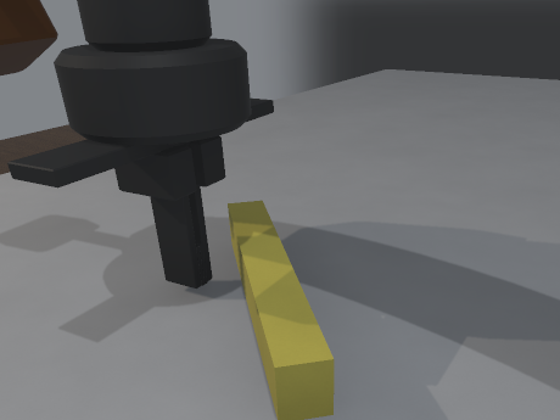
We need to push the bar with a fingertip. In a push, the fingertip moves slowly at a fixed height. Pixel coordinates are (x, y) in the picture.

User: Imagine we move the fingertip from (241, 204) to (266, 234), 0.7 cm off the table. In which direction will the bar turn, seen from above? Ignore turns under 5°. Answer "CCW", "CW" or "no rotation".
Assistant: no rotation
